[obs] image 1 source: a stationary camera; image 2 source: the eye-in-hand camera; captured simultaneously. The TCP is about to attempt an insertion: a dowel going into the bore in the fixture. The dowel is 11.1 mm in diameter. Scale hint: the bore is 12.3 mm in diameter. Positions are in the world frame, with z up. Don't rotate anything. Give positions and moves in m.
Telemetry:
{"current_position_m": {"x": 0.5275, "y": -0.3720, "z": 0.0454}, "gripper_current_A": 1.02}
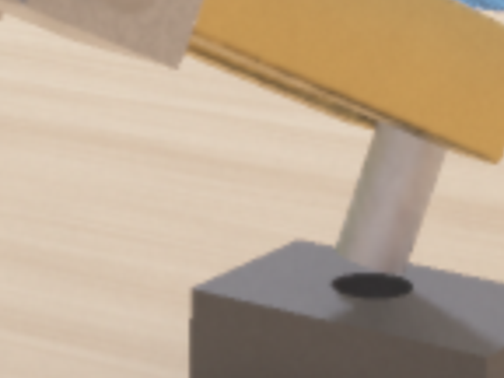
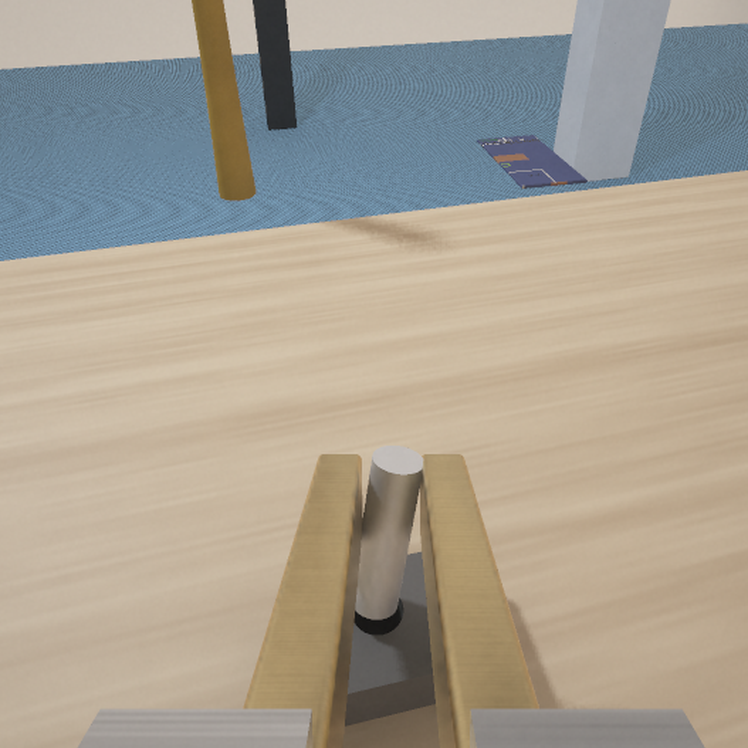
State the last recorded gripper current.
1.02 A
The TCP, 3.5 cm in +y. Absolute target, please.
{"x": 0.5275, "y": -0.3370, "z": 0.0454}
